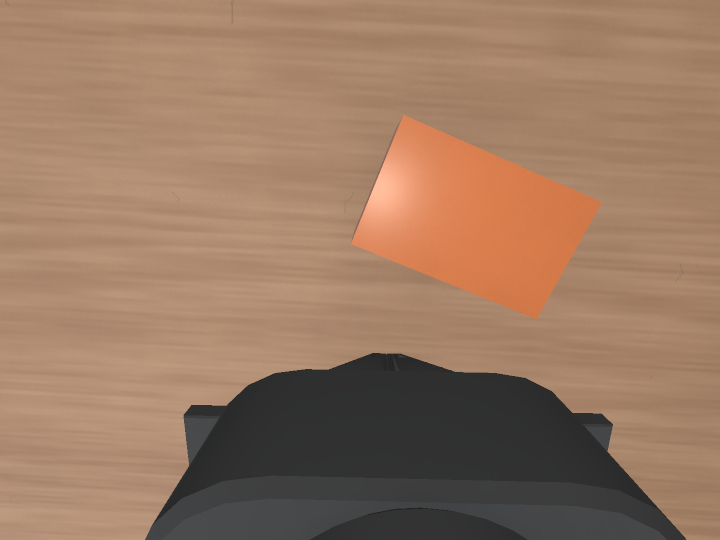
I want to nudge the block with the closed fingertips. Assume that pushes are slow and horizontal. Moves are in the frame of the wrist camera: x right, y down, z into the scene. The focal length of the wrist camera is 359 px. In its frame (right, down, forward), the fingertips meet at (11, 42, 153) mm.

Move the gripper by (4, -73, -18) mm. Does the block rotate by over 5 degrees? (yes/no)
yes

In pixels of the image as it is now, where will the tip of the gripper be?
(400, 187)

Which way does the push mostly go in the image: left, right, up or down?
up

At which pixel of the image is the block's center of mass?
(463, 219)

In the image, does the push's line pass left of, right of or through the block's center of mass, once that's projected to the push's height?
Left of it

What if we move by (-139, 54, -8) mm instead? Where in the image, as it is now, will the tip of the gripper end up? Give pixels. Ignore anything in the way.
(43, 506)

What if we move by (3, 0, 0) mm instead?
(393, 368)

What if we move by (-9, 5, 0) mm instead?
(365, 380)
